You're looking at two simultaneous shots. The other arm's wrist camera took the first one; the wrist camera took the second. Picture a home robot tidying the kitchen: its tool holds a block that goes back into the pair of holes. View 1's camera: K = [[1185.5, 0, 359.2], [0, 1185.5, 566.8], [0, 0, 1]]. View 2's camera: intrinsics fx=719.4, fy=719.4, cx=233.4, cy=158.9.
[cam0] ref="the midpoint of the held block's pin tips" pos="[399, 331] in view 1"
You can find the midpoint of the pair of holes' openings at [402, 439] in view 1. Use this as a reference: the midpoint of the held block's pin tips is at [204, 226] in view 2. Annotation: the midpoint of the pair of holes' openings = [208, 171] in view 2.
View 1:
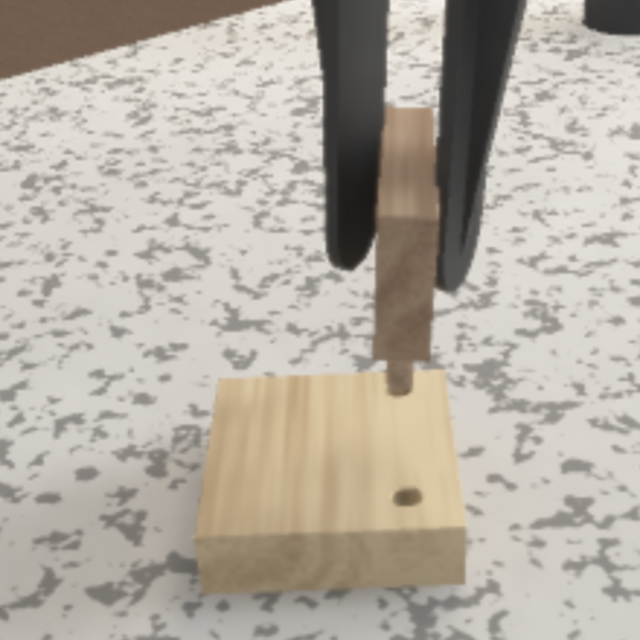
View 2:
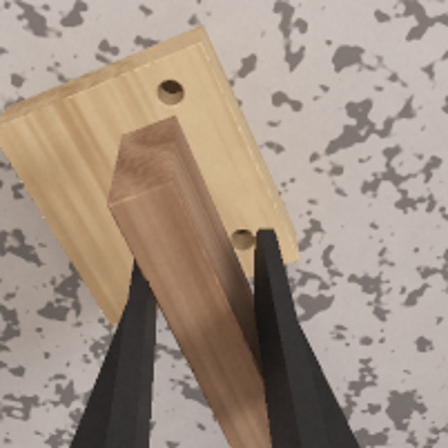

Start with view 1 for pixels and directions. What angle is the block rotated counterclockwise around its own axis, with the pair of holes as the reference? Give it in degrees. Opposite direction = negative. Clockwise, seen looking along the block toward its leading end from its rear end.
-3

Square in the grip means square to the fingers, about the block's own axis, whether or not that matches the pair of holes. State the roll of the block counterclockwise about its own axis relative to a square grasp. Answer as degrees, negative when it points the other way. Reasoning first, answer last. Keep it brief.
Across its leading end, its midline runs from [387, 331] to [412, 332]
Square in the fingers, that would run from [388, 329] to [411, 334]
So it's rolled about 22° counterclockwise
Final answer: +22

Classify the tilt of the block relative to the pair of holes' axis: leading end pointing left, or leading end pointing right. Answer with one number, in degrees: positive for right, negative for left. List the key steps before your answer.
Leading end at [399, 331]
30 mm back along its center line: [406, 202]
If it were straight, that would be at [397, 202]
The difference has a component of 8.4 px right
At about 4.81 px/mm, that's 8.4 / 4.81 = 1.7 mm
Its rear end leans asin(1.7 / 30) = 3° that way, so its leading end points left
Final answer: -3

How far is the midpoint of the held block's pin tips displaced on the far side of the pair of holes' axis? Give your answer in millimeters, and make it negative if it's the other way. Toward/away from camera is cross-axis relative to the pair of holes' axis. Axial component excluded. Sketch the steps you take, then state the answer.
View 1: leading end at [399, 331], pair of holes at [402, 439]
View 2: leading end at [204, 226], pair of holes at [208, 171]
Let g be the gap along the axis, d the offset away from view 1's camera, and s the offset to the right in view 1
s ≈ -0.1 mm
In view 1 it looks 23.9 mm out along the axis: 0.84 g + 0.55 d = 23.9
In view 2 it looks 12.5 mm out along the axis: 0.45 g - 0.81 d - 0.38 s = 12.5
Solving: g = 28.2 mm, d = 0.3 mm
Final answer: +0.3
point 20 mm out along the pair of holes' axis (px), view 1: [400, 365]
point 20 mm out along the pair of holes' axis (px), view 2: [205, 208]
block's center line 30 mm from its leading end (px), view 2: [207, 304]
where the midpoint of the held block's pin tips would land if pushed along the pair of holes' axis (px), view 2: [207, 170]
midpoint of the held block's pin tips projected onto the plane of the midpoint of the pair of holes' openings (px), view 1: [401, 438]
